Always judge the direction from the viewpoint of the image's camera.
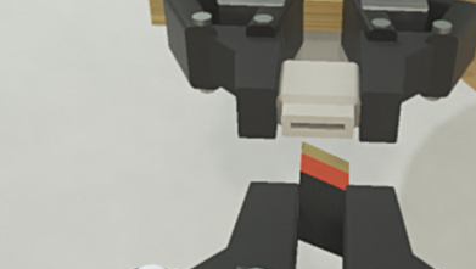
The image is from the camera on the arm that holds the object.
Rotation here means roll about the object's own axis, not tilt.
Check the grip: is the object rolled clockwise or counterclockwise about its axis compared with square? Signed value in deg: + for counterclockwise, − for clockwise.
-26

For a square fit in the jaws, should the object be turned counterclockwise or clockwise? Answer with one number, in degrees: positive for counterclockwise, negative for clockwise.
26
